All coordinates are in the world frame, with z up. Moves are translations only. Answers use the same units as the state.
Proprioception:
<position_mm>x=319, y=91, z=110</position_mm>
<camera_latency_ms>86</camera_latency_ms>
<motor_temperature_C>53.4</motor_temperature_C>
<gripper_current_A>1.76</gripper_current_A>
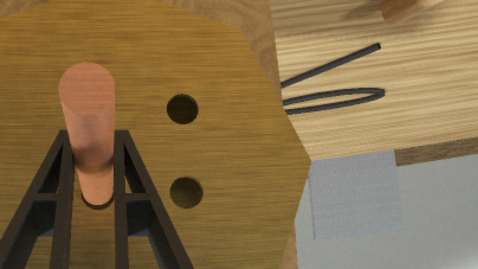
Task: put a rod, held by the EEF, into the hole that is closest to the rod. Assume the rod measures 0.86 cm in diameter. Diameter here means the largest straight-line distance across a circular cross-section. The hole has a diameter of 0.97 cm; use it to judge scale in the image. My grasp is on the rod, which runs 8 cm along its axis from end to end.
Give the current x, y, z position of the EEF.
x=319, y=91, z=110
